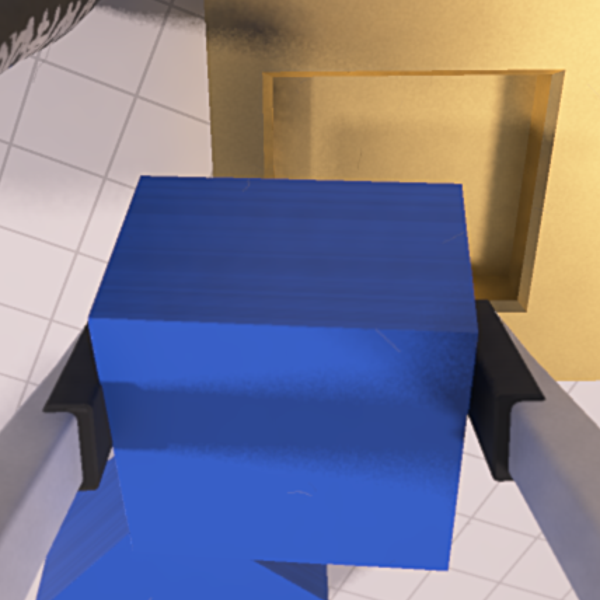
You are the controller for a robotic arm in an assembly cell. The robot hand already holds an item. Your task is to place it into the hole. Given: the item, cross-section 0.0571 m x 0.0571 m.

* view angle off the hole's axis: 31°
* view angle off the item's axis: 41°
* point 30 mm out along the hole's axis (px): (422, 279)
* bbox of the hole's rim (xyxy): [272, 78, 554, 307]
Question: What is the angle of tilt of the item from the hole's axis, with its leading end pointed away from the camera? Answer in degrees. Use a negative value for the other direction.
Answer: -3
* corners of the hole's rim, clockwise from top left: (272, 81), (554, 78), (519, 305), (275, 307)
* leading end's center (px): (301, 301)
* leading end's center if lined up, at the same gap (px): (424, 287)
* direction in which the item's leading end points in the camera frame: [0.09, -0.60, 0.80]
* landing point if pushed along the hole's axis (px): (297, 214)
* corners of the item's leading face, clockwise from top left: (140, 174), (462, 183), (439, 410), (170, 398)
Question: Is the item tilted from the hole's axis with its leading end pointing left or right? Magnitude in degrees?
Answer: 6° right
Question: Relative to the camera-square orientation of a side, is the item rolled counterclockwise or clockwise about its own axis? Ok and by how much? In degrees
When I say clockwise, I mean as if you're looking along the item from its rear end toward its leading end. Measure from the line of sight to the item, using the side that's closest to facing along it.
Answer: 6° counterclockwise
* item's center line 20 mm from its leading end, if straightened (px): (304, 368)
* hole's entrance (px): (404, 201)
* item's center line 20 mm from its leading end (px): (293, 374)
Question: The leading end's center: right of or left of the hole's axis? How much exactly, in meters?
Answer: 0.0238 m left
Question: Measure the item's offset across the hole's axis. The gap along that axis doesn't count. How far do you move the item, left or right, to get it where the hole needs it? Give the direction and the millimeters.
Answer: 23.8 mm right
